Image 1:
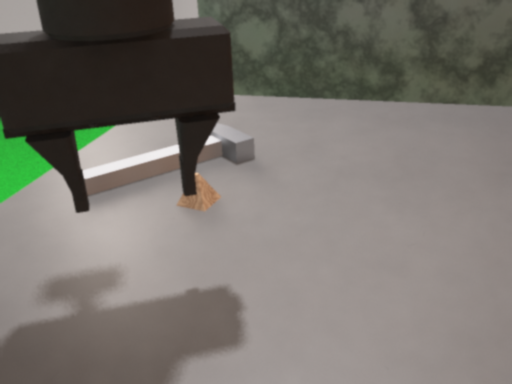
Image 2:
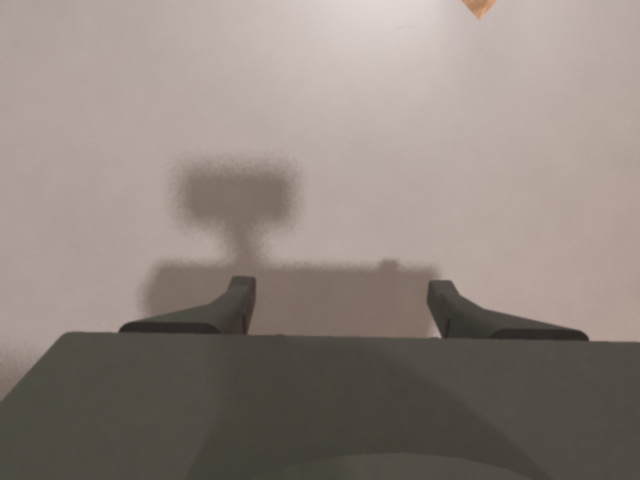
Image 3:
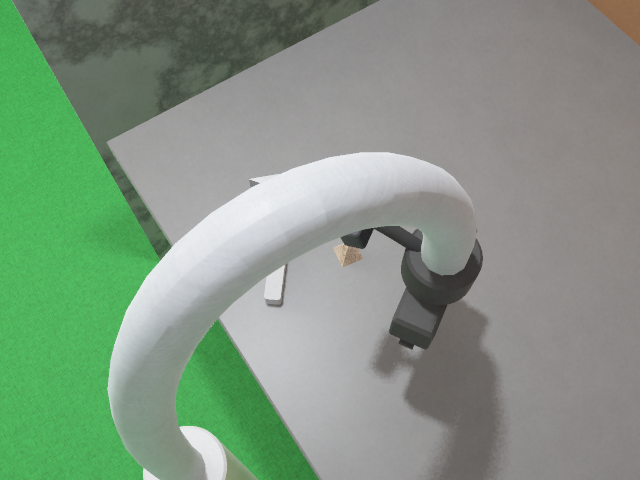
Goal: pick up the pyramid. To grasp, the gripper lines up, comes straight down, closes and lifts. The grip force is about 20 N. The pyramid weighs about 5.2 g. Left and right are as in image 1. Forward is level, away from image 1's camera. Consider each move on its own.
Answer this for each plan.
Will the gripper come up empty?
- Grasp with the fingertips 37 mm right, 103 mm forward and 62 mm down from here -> Yes
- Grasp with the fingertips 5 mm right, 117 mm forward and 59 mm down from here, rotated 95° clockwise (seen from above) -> Yes
